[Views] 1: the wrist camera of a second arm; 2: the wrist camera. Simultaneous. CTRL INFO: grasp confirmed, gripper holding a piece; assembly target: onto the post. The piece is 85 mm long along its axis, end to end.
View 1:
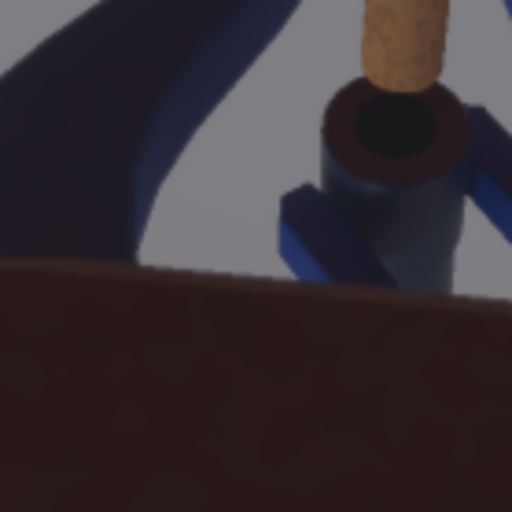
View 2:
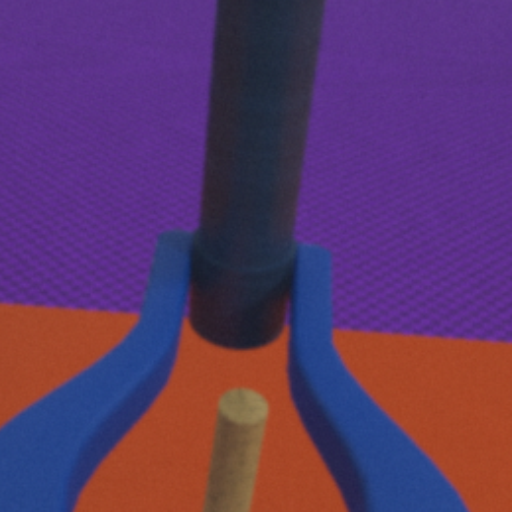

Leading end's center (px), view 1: [396, 124]
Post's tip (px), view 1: [401, 61]
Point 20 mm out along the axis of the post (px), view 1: [386, 237]
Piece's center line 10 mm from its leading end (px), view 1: [392, 206]
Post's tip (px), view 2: [243, 405]
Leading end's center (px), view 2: [236, 319]
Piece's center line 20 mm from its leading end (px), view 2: [251, 178]
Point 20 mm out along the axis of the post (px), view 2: [264, 277]
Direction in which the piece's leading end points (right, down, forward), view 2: [-0.08, 0.84, 0.53]
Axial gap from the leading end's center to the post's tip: 11.0 mm
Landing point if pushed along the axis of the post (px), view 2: [226, 387]
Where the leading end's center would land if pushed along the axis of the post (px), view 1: [405, 25]
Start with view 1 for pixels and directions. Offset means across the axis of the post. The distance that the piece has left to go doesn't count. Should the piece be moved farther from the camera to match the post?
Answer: No
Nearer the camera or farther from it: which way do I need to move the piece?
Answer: Nearer the camera.
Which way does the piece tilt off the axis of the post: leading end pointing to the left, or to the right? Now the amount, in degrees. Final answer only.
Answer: 1.5° left
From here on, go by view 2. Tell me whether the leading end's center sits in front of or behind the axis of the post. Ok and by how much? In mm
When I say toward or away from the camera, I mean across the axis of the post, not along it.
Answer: 2.8 mm behind
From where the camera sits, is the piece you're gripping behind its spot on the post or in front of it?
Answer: Behind
